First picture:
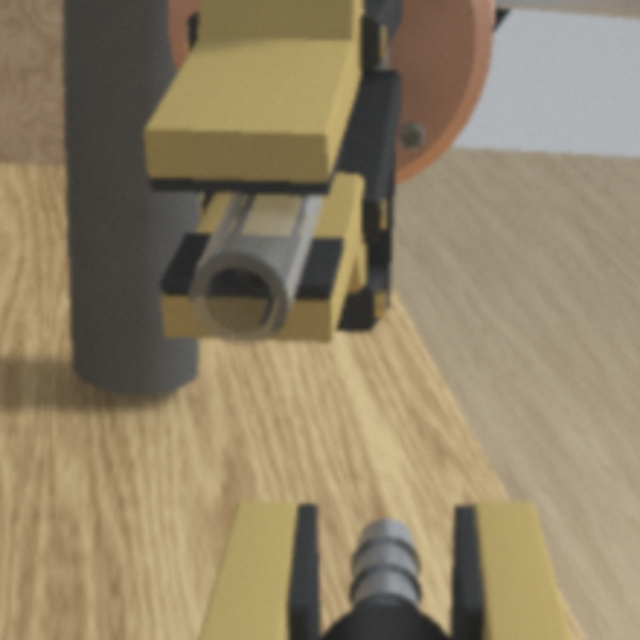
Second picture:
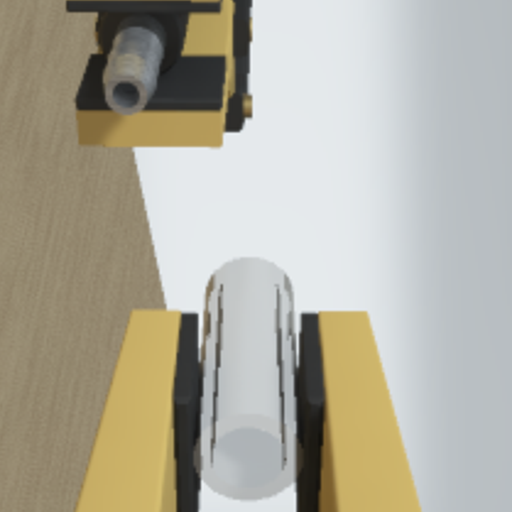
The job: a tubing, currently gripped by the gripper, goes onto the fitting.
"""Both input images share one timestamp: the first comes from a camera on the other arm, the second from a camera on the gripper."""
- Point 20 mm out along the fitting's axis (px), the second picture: (108, 161)

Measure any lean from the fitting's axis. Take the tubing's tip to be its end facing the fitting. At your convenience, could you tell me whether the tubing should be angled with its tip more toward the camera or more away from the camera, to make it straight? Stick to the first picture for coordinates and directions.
Toward
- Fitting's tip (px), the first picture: (385, 541)
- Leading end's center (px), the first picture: (238, 300)

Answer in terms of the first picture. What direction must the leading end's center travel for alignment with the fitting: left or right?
Right

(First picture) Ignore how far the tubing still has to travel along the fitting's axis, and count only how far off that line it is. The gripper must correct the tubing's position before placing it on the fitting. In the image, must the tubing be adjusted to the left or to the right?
To the right
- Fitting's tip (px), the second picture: (126, 94)
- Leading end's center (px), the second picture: (249, 295)
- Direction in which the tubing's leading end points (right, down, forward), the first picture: [-0.06, 0.60, -0.80]
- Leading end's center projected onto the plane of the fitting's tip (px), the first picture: (217, 390)
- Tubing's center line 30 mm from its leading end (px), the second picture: (248, 431)
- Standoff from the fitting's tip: 23.7 mm
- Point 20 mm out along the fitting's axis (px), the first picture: (385, 454)
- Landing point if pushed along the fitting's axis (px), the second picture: (253, 206)

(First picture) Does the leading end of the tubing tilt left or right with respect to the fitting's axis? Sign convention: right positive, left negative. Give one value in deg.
-4

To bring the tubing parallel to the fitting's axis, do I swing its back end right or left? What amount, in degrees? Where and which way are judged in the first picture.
Left, 4 degrees

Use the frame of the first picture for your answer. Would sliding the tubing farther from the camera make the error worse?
No

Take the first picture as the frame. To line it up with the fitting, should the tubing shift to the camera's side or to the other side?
the other side
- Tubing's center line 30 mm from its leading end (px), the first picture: (274, 209)

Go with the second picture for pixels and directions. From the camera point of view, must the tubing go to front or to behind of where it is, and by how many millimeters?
To front, 13.8 mm

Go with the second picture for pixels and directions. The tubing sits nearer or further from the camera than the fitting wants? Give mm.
Further, 13.8 mm.
